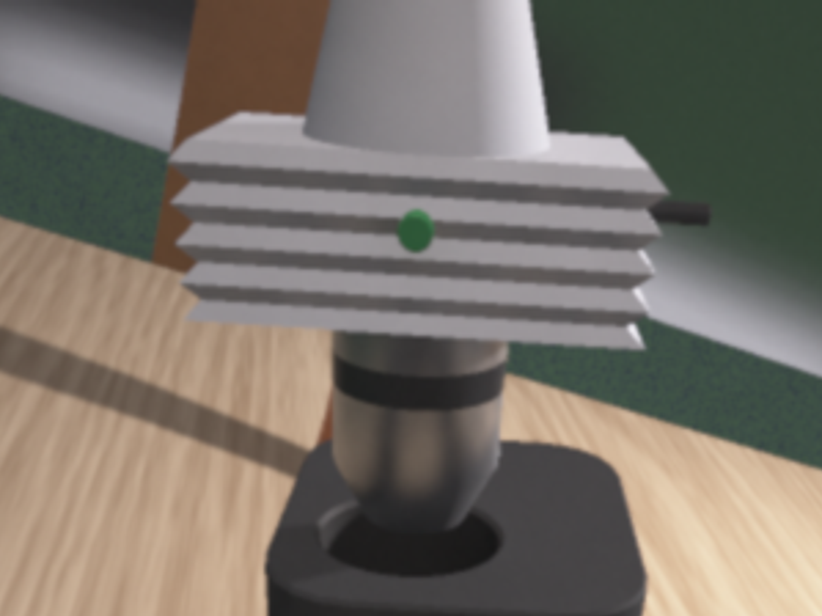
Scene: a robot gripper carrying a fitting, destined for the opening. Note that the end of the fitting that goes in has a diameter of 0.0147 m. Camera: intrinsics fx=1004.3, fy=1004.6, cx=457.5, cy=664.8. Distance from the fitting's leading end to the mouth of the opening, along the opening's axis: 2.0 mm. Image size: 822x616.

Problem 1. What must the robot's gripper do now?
It's lined up and straight, so guide it straight in.
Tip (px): [414, 511]
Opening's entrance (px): [410, 532]
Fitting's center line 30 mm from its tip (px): [426, 151]
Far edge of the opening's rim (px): [411, 495]
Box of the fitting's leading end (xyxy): [364, 490, 463, 534]
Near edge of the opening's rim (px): [408, 574]
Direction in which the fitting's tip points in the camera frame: [-0.05, 0.83, 0.56]
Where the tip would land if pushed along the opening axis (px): [413, 531]
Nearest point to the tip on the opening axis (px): [410, 512]
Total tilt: 0.6°
